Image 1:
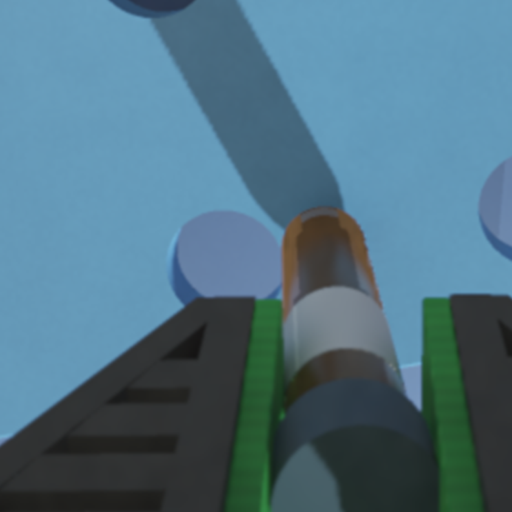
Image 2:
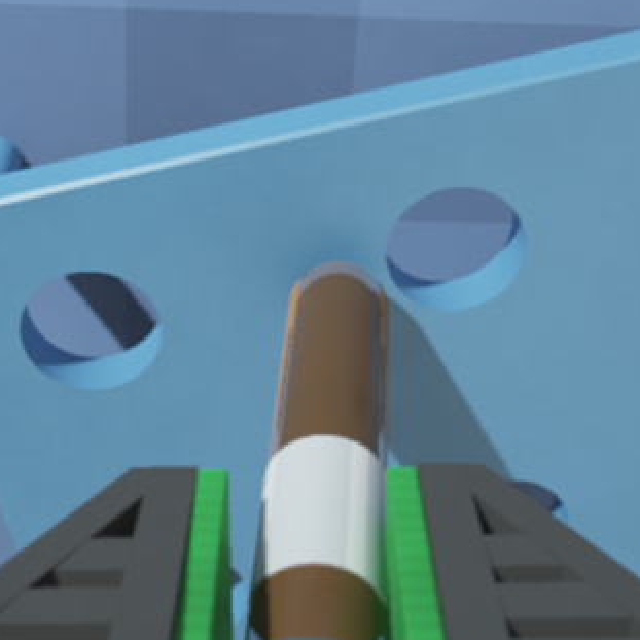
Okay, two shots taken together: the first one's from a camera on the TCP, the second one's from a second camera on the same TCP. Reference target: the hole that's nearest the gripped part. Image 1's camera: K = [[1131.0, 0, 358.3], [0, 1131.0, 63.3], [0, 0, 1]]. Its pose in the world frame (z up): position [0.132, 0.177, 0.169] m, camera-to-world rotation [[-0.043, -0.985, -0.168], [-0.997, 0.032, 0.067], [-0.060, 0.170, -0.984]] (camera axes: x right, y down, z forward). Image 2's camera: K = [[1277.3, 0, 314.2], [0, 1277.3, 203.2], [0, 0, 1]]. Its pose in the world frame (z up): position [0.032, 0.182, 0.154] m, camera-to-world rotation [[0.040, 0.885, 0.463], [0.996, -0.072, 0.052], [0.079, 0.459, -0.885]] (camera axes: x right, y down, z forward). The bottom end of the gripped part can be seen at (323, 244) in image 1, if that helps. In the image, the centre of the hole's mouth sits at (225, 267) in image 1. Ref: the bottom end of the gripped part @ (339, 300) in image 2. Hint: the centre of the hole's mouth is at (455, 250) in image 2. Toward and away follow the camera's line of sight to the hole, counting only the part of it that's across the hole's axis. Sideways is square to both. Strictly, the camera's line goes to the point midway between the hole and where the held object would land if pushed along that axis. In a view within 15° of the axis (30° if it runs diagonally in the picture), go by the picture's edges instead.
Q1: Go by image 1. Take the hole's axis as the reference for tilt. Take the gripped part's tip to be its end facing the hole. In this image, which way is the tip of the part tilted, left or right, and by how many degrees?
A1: Left, 7 degrees
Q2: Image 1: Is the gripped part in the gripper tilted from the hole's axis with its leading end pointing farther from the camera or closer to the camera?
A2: farther
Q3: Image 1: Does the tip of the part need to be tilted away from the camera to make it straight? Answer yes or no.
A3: no
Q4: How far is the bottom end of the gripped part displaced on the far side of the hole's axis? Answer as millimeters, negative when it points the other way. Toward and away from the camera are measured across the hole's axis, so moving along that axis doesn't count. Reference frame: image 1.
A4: -7
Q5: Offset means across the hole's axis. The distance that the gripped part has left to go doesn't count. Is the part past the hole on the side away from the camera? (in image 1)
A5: No
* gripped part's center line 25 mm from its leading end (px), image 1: (336, 338)
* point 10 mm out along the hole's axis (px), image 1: (207, 302)
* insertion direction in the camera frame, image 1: [0.06, -0.17, 0.98]
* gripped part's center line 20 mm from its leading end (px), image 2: (329, 441)
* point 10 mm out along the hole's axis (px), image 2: (476, 308)
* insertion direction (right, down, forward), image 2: [-0.08, -0.46, 0.88]
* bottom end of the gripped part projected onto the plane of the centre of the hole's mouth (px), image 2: (337, 288)
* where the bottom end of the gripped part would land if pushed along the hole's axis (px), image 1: (325, 238)
